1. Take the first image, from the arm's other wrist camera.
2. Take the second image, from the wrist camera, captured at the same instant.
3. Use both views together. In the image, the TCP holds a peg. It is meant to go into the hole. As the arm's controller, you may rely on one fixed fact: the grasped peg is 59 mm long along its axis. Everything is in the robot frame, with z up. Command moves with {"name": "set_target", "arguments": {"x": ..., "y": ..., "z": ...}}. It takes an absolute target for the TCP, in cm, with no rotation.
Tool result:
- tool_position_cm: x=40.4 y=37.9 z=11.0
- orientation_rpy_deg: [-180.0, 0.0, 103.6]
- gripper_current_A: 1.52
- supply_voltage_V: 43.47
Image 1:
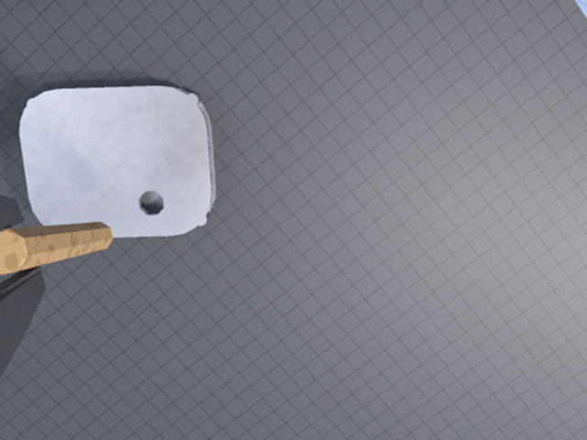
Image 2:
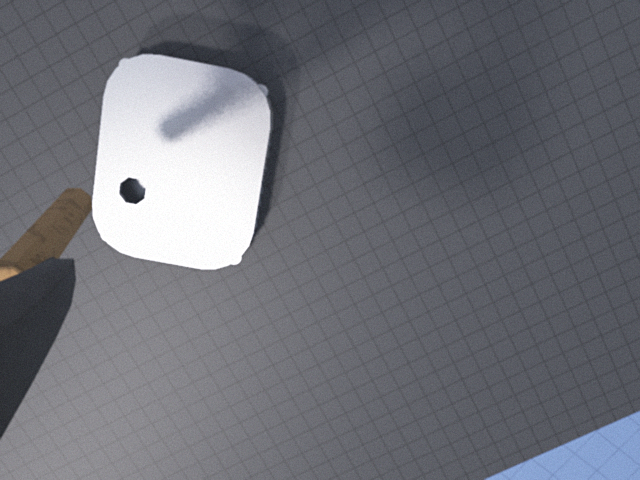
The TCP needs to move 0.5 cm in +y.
{"name": "set_target", "arguments": {"x": 40.4, "y": 38.4, "z": 11.0}}
